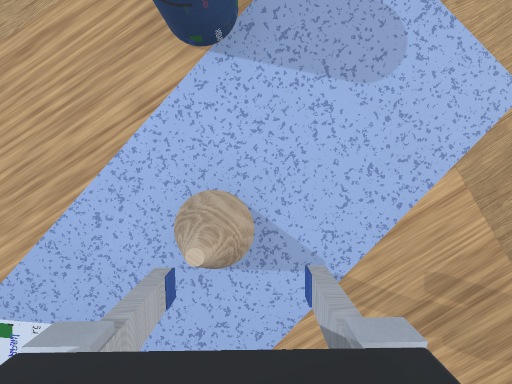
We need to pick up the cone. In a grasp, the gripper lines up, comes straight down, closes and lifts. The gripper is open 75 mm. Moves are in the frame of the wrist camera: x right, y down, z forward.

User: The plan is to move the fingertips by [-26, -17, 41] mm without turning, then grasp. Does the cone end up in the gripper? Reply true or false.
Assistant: true

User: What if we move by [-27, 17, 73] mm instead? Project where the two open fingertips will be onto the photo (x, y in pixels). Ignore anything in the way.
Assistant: [169, 274] and [257, 273]

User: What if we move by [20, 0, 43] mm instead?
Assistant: [219, 263] and [321, 261]

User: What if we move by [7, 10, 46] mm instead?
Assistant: [203, 275] and [303, 273]

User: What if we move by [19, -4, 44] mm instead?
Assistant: [219, 257] and [320, 256]

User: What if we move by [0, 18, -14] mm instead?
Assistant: [167, 324] and [309, 323]

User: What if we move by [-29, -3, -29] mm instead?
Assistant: [96, 295] and [254, 293]

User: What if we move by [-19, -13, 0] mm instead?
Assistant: [142, 260] and [271, 258]

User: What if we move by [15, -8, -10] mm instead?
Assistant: [197, 274] and [335, 272]
